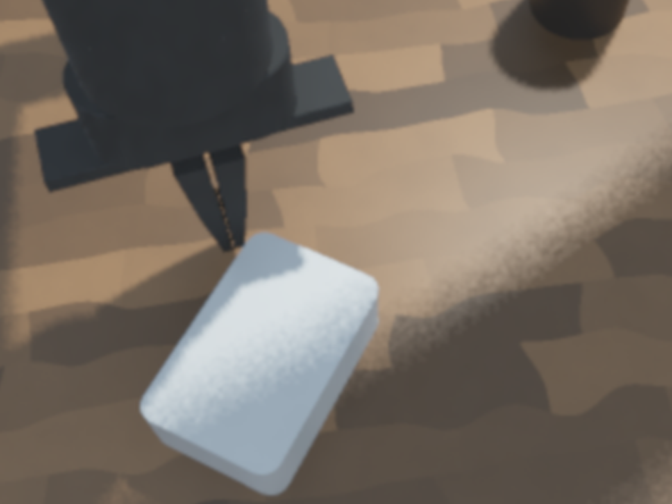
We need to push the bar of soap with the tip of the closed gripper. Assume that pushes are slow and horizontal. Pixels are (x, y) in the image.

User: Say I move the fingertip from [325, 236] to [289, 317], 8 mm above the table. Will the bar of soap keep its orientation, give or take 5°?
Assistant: Yes.
